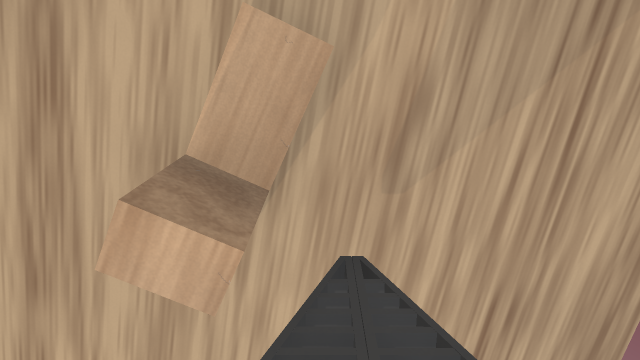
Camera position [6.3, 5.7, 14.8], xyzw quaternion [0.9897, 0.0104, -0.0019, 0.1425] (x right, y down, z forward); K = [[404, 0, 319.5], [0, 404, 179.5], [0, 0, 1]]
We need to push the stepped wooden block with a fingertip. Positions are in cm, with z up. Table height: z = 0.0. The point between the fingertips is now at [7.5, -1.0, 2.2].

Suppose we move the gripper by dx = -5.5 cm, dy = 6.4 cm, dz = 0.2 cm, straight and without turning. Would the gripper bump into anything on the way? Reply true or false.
true

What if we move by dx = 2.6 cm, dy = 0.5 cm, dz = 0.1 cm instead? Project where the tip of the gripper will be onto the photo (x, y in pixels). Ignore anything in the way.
[427, 255]

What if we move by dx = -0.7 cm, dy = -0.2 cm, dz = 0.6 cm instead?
[332, 277]

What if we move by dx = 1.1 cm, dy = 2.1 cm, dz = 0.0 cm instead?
[386, 209]
